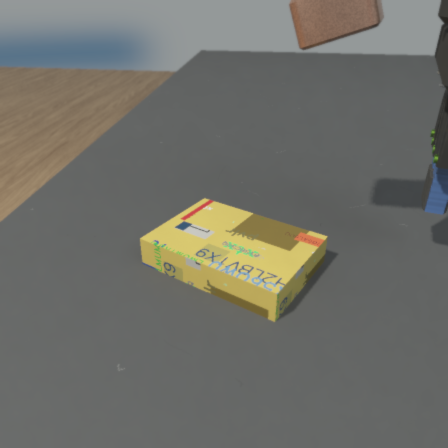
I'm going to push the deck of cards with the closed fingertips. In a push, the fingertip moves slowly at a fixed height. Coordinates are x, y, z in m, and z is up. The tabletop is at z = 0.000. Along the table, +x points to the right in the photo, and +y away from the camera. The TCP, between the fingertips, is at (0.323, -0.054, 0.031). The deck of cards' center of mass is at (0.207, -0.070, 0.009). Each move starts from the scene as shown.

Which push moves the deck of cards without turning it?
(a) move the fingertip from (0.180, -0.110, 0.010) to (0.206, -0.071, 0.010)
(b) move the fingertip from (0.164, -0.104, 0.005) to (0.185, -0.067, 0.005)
(a)

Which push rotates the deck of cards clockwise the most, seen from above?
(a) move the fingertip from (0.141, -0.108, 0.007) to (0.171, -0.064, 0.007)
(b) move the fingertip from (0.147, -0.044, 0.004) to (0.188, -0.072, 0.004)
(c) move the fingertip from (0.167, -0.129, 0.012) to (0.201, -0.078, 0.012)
(a)

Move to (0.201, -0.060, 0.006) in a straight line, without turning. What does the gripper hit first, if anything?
The deck of cards
